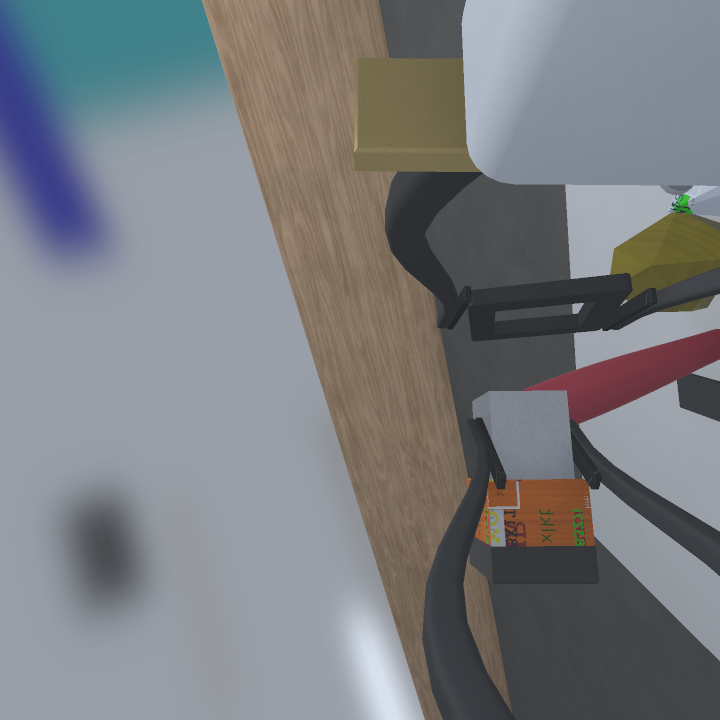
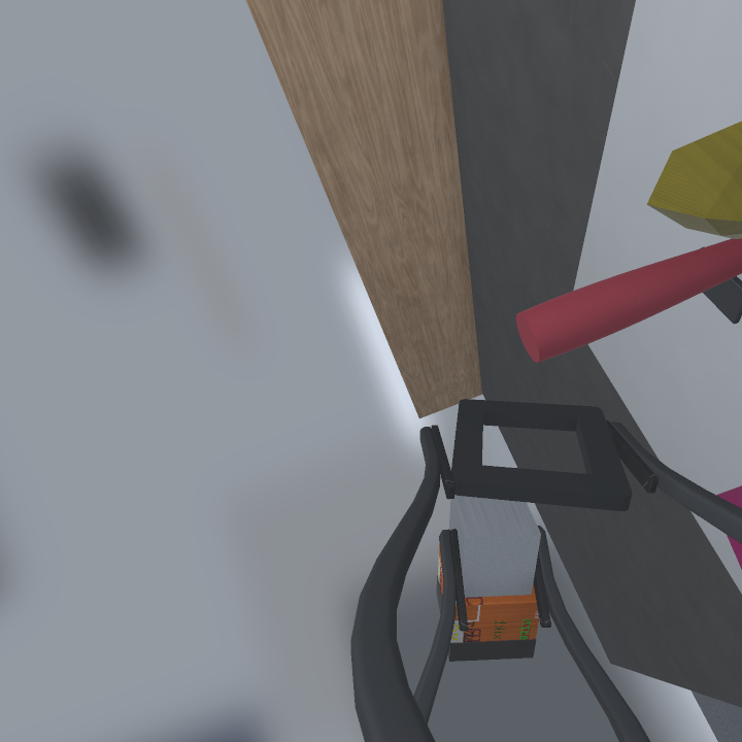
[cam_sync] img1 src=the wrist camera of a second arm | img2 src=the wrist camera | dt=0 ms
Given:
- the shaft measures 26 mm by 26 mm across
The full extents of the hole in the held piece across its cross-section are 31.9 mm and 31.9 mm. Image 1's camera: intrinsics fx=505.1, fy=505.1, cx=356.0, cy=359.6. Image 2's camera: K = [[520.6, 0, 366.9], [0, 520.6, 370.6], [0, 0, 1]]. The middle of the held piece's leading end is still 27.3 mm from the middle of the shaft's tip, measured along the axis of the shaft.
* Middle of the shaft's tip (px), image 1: [516, 396]
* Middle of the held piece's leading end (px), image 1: [540, 319]
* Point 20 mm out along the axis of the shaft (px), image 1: [512, 342]
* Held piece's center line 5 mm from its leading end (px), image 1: [538, 306]
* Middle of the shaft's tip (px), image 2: [493, 509]
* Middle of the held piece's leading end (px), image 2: [531, 454]
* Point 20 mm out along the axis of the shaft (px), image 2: [498, 464]
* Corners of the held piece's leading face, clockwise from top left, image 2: [459, 411], [598, 419], [630, 513], [449, 495]
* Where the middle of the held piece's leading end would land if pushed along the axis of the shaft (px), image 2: [522, 518]
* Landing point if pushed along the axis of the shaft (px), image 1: [546, 394]

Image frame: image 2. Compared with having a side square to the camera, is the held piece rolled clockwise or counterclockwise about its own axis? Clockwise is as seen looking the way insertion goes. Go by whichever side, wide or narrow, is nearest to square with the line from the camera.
Counterclockwise

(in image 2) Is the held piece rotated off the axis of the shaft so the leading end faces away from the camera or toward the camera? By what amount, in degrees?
Away, 1°

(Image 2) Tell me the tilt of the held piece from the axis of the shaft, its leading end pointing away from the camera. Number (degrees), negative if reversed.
1

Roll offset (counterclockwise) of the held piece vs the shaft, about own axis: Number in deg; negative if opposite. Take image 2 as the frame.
-14

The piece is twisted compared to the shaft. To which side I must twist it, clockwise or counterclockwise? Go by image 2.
Counterclockwise

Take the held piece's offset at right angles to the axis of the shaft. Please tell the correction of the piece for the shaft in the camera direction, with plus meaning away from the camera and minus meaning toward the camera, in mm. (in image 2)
+2 mm

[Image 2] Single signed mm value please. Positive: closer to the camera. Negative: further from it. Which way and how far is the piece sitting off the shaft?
2

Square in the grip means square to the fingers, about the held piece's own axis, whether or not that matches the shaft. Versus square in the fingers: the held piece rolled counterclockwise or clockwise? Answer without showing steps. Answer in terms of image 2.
Clockwise

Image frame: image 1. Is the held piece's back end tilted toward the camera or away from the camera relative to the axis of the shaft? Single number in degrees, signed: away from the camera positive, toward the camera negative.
-1
